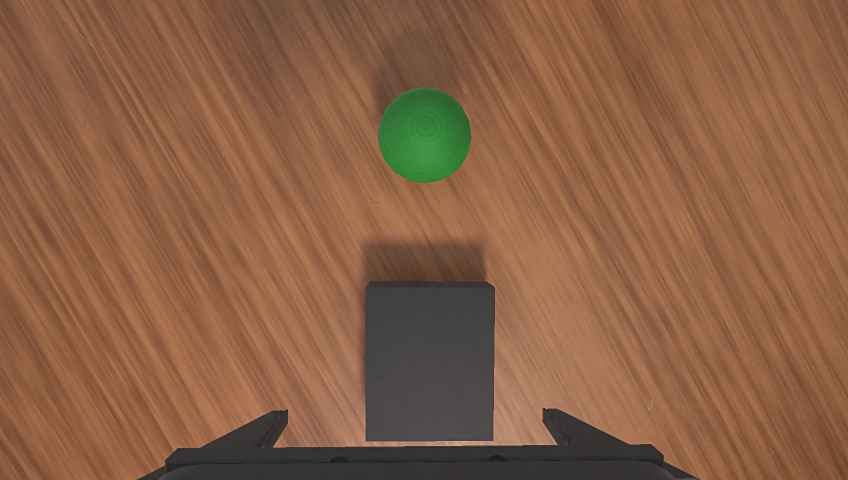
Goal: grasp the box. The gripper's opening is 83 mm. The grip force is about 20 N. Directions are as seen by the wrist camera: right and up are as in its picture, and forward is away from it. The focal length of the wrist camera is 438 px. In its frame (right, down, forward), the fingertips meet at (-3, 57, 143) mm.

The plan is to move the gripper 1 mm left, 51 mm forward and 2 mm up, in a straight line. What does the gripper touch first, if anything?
Nothing
